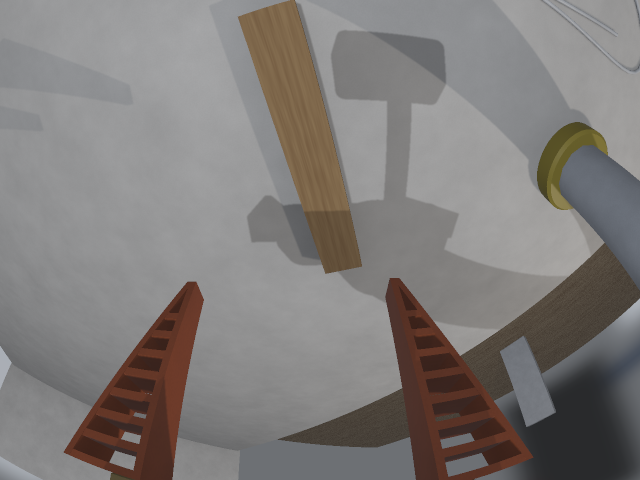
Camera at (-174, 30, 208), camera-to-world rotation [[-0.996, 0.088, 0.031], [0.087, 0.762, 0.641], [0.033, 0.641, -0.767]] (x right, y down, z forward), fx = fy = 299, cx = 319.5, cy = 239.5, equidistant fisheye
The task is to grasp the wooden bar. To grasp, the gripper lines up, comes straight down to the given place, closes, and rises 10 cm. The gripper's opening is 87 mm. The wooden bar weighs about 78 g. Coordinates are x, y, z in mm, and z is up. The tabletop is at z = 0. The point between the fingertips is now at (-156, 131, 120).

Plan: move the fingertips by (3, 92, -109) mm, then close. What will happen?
A finger hits the wooden bar on the way in.
